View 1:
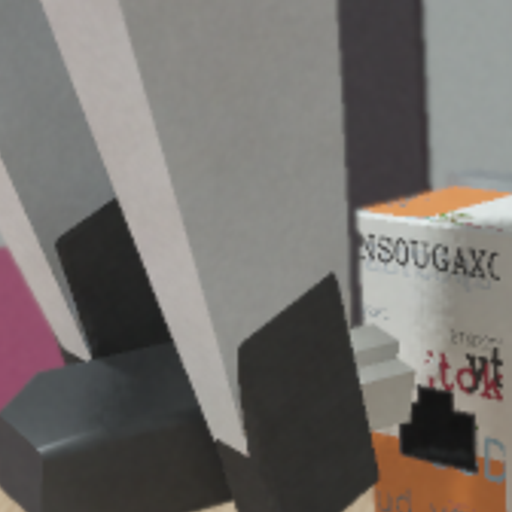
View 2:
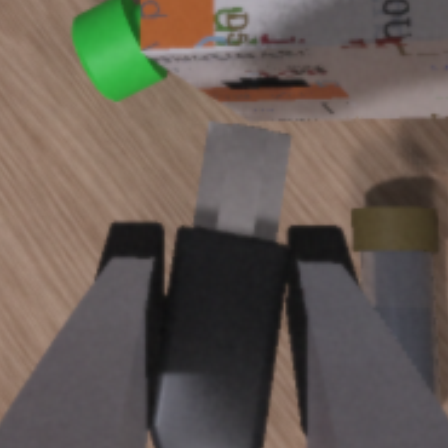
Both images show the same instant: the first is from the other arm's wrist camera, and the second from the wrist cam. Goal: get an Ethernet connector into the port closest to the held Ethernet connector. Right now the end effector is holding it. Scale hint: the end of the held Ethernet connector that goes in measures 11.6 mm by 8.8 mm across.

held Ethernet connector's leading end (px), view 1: (383, 374)
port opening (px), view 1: (437, 435)
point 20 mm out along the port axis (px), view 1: (320, 480)
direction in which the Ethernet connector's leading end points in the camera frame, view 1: [0.78, -0.24, 0.58]
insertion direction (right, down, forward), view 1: [0.67, -0.28, 0.69]
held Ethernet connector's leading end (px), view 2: (249, 129)
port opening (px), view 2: (266, 84)
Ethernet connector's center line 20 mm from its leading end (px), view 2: (228, 271)
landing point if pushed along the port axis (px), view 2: (249, 72)
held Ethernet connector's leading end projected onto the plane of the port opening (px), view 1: (430, 358)
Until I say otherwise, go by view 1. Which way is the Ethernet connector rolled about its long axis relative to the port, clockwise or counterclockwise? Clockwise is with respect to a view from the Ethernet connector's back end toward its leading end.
clockwise
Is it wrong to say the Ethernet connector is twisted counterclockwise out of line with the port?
Yes
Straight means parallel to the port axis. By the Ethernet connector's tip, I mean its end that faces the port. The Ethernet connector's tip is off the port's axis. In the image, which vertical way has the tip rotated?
Down
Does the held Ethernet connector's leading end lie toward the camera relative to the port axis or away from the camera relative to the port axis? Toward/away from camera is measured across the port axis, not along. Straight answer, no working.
toward
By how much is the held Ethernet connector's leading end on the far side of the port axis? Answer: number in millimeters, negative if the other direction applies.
-3
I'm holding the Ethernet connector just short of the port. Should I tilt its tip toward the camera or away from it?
Away from the camera.
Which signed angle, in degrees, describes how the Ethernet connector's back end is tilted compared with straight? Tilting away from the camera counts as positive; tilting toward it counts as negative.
+8°
